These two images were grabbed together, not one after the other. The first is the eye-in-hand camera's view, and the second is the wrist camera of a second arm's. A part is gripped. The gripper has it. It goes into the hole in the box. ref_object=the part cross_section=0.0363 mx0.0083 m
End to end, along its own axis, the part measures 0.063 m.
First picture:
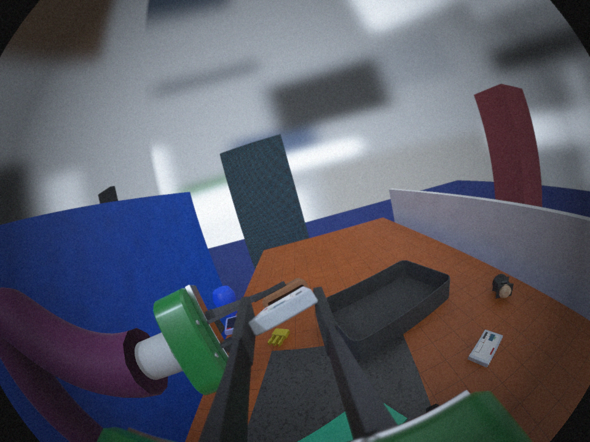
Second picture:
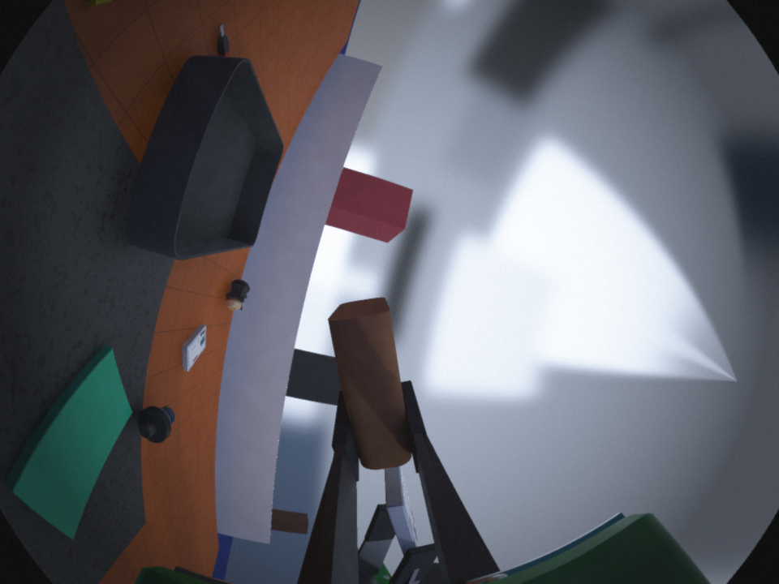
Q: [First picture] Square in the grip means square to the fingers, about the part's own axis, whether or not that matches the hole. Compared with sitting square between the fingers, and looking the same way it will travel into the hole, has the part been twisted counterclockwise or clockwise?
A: counterclockwise
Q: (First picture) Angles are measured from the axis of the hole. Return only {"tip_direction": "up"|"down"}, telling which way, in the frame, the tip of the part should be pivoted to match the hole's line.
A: {"tip_direction": "up"}
